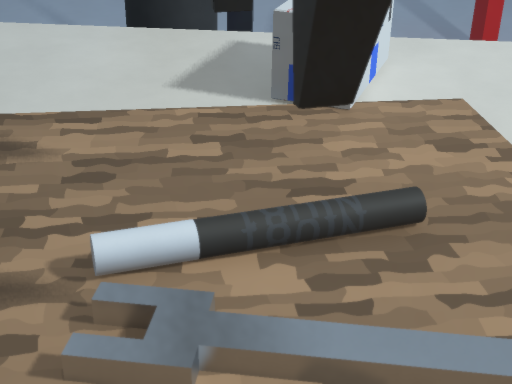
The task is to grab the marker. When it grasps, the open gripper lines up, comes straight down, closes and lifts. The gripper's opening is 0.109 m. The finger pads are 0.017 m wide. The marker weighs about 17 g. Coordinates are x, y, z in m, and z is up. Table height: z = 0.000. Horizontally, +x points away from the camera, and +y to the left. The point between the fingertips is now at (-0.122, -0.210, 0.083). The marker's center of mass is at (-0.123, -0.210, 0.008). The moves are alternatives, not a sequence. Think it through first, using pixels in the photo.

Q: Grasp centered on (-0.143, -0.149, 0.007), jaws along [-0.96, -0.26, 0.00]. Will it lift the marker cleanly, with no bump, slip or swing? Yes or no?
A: Open fingertips: (96, 190) and (122, 345)
Their height above the table: 0.007 m
Way in: a finger hits the wrench at (147, 333).
Answer: No

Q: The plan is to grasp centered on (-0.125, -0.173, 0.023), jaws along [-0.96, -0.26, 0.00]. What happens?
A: Open fingertips: (152, 143) and (199, 273)
Their height above the table: 0.023 m
Way in: clear.
Between the pads: nothing. They close 0.006 m short of it.
Answer: The fingers miss it, and close on air.

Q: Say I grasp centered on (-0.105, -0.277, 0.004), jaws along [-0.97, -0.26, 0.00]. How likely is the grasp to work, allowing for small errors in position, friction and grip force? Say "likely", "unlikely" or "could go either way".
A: Open fingertips: (368, 165) and (483, 290)
Their height above the table: 0.004 m
Way in: clear.
The fingers overlap it by 0.013 m from their tips.
Width at the pads: 0.015 m
Once gripped, the pads press on it head-on.
Weight: about 17 g
Center of mass: (265, 228), 0.067 m horizontally from the middle of where it's gripped
The pads can hold that.
Answer: likely
